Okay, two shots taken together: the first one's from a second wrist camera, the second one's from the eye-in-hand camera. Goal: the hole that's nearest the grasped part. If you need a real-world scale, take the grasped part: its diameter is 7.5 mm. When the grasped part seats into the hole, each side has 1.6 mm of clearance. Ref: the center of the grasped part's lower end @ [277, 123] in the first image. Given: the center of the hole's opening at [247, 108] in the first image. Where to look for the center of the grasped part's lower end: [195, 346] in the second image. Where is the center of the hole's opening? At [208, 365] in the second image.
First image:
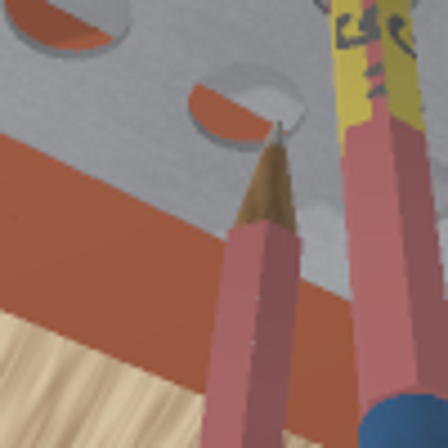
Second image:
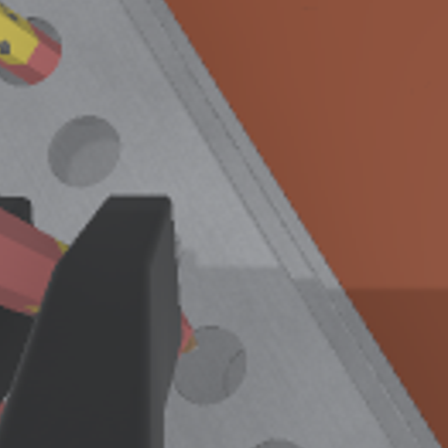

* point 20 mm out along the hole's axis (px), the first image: [251, 246]
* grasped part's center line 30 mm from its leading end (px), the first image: [252, 347]
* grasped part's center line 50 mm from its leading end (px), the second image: [89, 298]
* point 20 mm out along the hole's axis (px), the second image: [157, 351]
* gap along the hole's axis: 0.2 mm
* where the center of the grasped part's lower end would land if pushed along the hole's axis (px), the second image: [195, 346]
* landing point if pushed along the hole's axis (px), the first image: [277, 122]
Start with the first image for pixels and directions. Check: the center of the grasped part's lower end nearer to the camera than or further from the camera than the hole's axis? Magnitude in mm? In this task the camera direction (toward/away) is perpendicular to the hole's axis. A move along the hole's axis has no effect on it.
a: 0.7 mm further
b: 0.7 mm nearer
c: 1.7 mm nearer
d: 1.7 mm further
d
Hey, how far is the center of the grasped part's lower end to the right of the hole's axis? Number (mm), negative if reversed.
+2.7
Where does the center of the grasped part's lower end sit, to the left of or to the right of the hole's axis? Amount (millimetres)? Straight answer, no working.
right, 2.7 mm
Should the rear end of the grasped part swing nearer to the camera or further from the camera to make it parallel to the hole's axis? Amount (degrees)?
nearer, 2.1 degrees
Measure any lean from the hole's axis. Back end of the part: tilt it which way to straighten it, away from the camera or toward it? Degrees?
Toward the camera, 2.1°
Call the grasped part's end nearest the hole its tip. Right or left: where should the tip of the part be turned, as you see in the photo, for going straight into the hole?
left
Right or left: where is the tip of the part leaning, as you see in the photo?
right
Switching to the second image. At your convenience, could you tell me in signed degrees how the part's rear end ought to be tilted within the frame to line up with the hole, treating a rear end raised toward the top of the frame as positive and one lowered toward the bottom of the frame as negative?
-1.7°
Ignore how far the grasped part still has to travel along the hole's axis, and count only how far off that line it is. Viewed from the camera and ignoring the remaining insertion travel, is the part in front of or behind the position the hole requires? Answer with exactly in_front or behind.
behind
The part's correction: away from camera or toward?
Toward the camera.
